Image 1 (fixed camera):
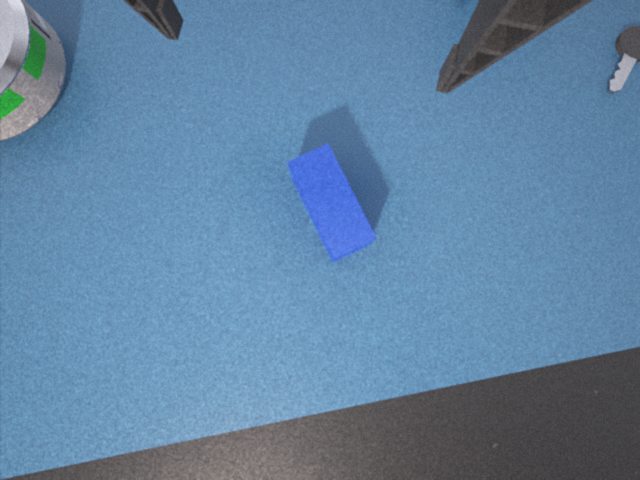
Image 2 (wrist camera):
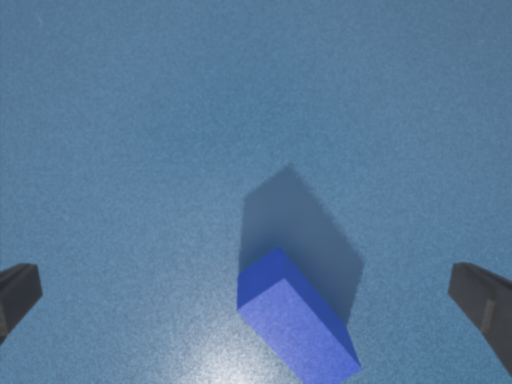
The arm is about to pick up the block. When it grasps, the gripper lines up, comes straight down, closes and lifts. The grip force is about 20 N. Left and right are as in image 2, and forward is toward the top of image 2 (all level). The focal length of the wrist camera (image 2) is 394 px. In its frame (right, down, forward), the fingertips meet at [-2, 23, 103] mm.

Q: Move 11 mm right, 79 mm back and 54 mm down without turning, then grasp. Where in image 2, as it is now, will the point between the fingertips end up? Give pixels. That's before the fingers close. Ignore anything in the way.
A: [273, 367]

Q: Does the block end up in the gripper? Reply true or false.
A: false

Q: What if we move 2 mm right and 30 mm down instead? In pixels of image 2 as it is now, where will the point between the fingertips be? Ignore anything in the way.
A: [254, 230]

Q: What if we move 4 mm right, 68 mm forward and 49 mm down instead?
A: [259, 15]
